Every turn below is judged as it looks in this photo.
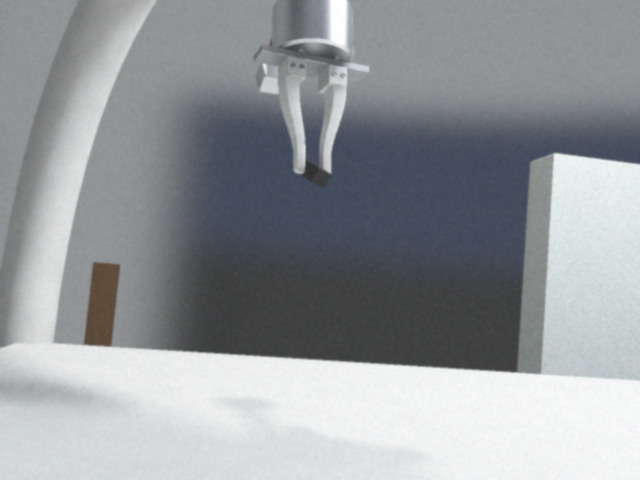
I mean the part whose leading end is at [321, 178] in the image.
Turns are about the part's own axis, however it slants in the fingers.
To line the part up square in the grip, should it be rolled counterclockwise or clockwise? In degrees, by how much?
18° counterclockwise
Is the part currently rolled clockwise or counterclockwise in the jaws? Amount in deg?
18° clockwise
